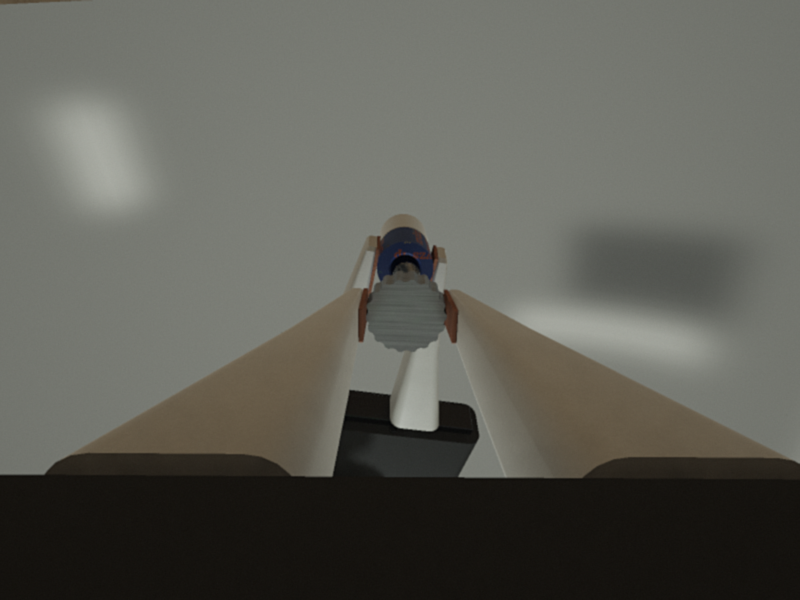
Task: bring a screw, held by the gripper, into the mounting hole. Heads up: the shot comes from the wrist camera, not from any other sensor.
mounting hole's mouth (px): (405, 269)
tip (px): (406, 274)
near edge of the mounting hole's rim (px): (404, 254)
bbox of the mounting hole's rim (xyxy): [390, 255, 419, 282]
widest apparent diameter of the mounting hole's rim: 30 px
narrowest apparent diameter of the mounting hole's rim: 28 px
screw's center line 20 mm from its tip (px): (406, 293)
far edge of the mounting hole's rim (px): (406, 282)
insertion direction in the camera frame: [-0.01, -0.42, 0.91]
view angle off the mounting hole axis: 21°
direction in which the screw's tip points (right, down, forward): [0.02, -0.42, 0.91]
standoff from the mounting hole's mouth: 3 mm
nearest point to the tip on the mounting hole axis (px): (405, 271)
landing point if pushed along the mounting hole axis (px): (406, 272)
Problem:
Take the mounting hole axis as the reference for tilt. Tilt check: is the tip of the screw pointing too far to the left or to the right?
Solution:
right
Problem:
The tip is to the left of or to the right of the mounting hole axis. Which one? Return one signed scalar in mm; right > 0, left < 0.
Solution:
0
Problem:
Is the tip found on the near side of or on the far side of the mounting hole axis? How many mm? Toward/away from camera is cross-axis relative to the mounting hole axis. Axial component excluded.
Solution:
far side, 2 mm
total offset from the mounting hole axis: 2 mm
